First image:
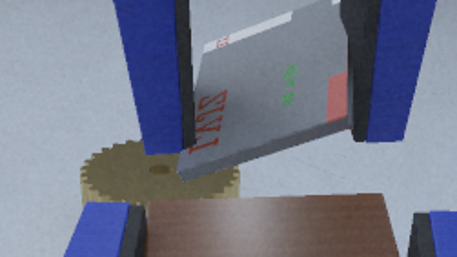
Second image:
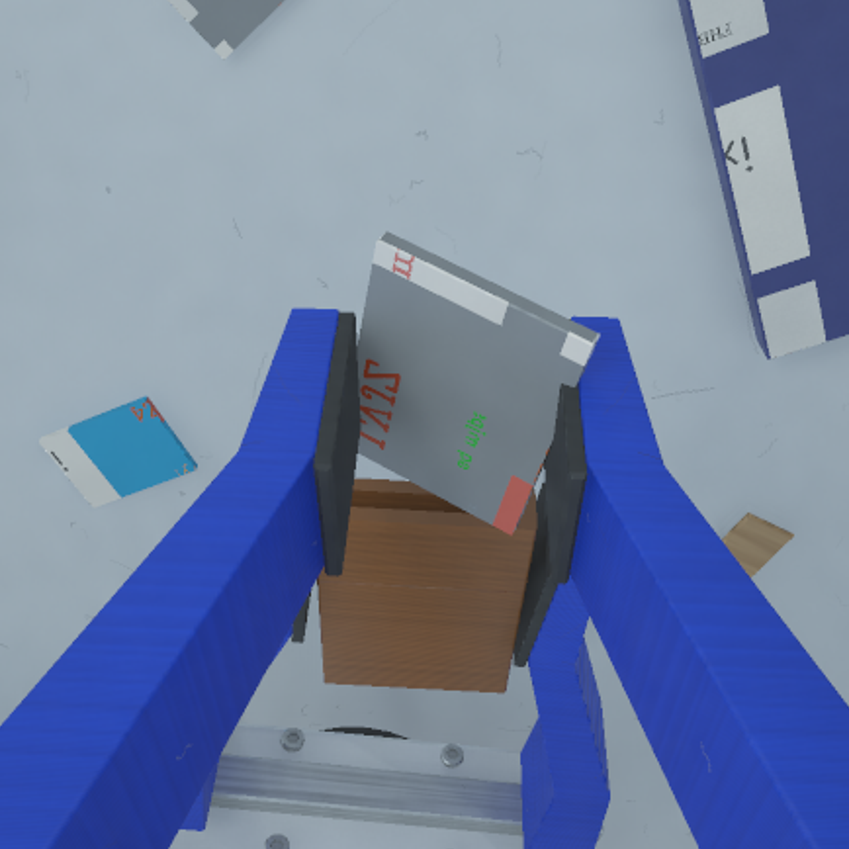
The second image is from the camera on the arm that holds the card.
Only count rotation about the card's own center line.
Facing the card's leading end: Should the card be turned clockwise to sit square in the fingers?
yes
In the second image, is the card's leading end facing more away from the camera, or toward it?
away
